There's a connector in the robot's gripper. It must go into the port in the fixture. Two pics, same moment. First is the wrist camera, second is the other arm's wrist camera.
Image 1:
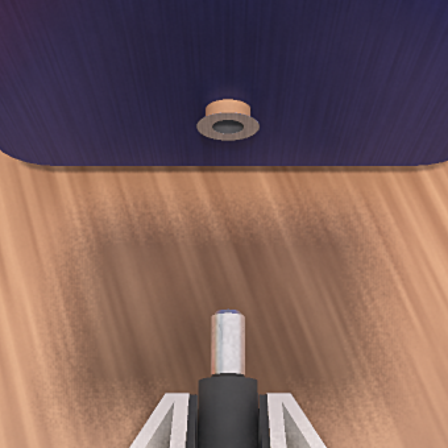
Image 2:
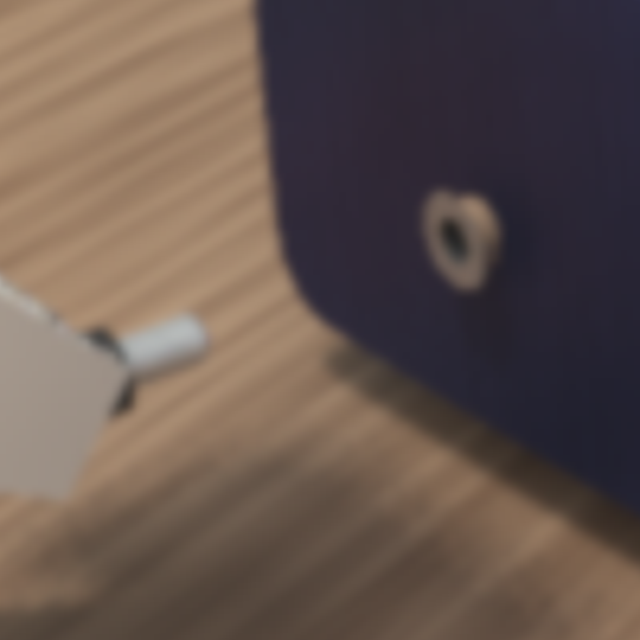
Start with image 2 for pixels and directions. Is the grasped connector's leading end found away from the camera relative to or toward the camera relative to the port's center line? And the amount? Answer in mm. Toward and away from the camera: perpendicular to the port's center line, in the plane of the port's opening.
0.0 mm
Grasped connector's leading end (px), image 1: (228, 312)
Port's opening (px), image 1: (228, 126)
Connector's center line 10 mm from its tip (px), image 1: (228, 374)
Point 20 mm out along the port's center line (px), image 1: (228, 230)
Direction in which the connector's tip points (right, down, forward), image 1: [0.00, -0.90, 0.44]
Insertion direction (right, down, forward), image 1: [0.00, -0.90, 0.44]
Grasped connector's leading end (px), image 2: (200, 336)
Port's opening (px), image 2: (454, 241)
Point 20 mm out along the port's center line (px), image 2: (308, 295)
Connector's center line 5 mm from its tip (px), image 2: (161, 351)
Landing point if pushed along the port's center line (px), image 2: (454, 241)
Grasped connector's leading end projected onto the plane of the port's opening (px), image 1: (228, 126)
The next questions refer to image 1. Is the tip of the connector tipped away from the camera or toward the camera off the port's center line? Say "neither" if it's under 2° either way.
neither
